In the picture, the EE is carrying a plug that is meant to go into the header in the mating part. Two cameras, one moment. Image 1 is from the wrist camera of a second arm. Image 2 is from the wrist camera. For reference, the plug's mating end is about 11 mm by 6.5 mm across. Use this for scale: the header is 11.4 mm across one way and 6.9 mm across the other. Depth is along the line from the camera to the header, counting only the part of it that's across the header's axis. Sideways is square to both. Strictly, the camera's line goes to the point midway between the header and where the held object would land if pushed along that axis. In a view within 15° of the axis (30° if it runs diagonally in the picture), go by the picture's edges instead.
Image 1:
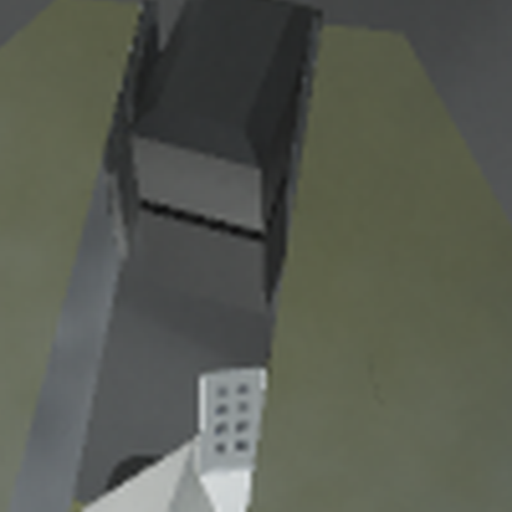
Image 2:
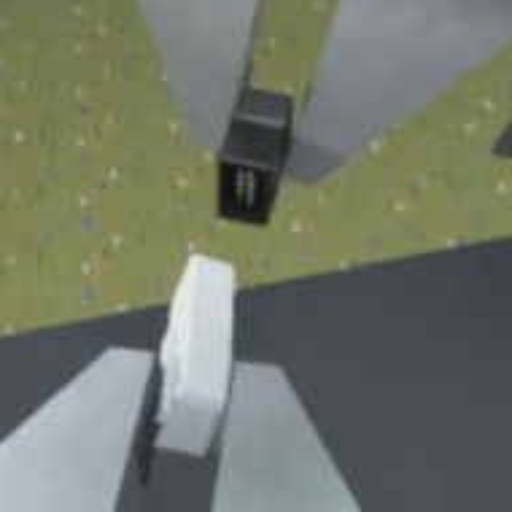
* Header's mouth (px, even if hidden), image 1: (237, 226)
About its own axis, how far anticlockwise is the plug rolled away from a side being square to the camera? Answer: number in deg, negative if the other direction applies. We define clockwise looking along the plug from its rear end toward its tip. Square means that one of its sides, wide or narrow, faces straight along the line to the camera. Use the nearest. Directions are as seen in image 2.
-15
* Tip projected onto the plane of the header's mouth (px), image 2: (244, 171)
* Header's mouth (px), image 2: (242, 194)
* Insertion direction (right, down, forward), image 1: [0.08, -0.55, -0.83]
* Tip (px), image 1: (231, 418)
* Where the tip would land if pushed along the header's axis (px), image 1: (219, 279)
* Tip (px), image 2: (202, 285)
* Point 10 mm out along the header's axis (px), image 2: (229, 230)
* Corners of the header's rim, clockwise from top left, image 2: (224, 164), (262, 171), (259, 222), (223, 215)
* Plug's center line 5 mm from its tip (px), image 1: (242, 443)
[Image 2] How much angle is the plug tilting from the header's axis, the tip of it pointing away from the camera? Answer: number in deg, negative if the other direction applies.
7
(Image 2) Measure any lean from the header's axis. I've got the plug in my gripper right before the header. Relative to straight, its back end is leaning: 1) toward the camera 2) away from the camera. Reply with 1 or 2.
1
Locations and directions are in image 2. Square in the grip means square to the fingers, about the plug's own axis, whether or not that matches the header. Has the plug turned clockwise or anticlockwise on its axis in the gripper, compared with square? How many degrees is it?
19° clockwise
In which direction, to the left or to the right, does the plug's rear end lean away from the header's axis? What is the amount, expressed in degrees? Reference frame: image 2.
11° right
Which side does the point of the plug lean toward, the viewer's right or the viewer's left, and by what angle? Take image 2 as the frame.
The viewer's left, 11°
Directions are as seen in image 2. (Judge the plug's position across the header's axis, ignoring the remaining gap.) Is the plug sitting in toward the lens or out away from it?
in
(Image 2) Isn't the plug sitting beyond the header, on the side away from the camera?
No
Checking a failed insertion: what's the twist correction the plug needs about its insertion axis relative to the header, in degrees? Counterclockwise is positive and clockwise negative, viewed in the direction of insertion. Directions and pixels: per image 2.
18°
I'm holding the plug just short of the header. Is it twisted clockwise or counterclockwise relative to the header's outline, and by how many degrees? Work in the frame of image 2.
Clockwise, 18 degrees.
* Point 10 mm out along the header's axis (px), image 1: (241, 282)
